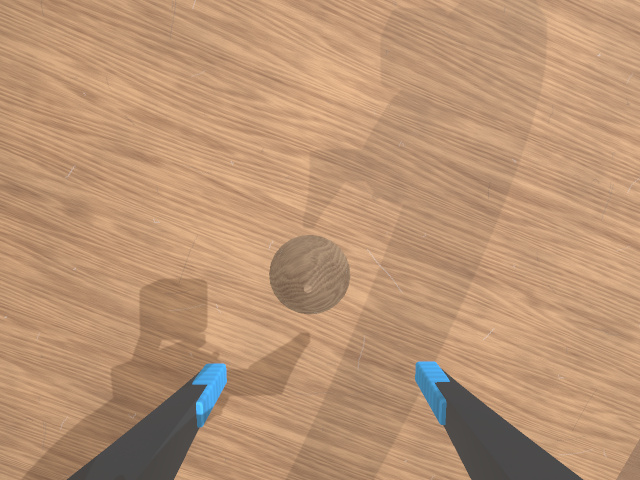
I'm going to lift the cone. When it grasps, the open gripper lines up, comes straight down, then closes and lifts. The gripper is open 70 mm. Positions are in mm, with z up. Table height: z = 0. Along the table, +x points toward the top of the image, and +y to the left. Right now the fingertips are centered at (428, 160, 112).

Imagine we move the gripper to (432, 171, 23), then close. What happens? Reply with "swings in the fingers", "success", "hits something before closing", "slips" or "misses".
slips
